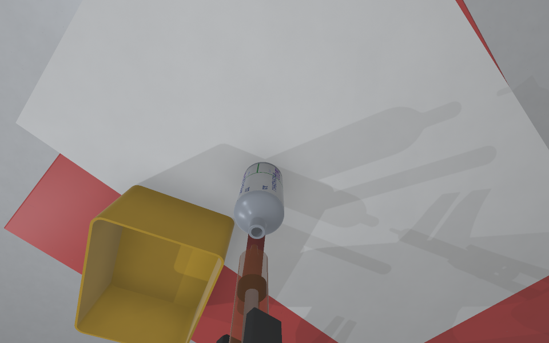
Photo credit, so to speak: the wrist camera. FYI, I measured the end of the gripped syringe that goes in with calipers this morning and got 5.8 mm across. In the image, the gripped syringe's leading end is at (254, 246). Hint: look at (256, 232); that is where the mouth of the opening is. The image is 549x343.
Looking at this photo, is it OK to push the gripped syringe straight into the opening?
No. Tilt the gripped syringe's rear end 3° left, pivoting on its tip. Then slide it straight in.

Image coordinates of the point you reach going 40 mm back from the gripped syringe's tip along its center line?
(251, 296)

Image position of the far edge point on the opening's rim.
(256, 236)

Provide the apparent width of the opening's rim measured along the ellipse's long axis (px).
12 px

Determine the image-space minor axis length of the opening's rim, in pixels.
9 px

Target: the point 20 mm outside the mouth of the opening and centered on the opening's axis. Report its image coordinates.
(254, 250)

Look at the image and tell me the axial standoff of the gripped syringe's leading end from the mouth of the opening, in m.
0.0157 m

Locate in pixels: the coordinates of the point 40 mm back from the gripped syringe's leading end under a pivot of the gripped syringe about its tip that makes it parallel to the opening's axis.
(248, 295)
